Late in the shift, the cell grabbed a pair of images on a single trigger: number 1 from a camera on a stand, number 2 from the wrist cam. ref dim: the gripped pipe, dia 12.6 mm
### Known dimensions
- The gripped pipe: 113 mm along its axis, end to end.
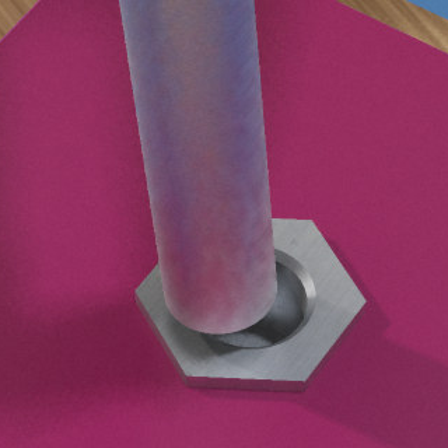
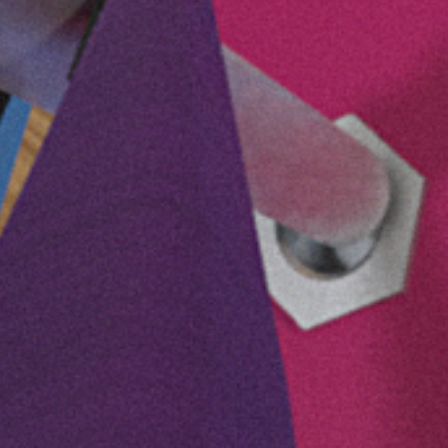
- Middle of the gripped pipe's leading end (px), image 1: (220, 289)
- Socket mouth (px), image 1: (250, 296)
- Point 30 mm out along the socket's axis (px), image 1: (252, 112)
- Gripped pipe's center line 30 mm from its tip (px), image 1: (197, 90)
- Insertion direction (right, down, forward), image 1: [-0.03, 0.50, 0.86]
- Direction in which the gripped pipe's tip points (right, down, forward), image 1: [0.04, 0.55, 0.83]
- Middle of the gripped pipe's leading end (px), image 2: (340, 192)
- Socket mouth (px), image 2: (328, 218)
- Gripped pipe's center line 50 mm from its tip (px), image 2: (182, 99)
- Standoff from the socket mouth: 2.9 mm
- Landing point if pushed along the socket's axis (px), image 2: (349, 197)
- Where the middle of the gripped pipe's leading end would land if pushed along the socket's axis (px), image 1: (220, 305)

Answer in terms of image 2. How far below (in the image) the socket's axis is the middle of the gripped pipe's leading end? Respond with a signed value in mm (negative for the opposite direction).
-3.4

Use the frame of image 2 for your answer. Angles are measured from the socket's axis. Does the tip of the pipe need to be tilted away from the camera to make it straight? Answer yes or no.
no

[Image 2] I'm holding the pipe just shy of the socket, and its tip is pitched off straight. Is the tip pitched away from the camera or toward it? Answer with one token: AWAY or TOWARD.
AWAY

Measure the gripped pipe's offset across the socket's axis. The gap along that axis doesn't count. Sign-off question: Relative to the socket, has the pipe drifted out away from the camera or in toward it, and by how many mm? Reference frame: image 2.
In toward the camera, 1.3 mm

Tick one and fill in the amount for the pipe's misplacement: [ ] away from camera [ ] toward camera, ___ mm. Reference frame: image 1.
Toward camera, 1.3 mm

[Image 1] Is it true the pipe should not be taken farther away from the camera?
No
